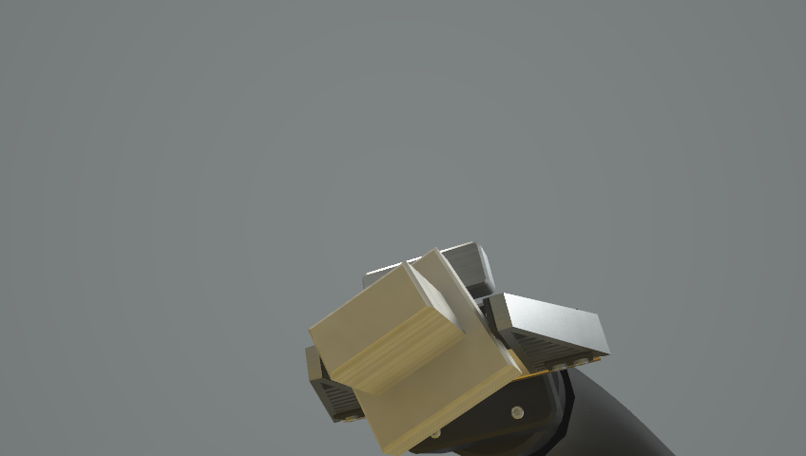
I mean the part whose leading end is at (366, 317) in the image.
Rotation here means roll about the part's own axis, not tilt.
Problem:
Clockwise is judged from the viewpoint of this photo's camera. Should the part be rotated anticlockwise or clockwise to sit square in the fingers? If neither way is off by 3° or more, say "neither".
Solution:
Clockwise
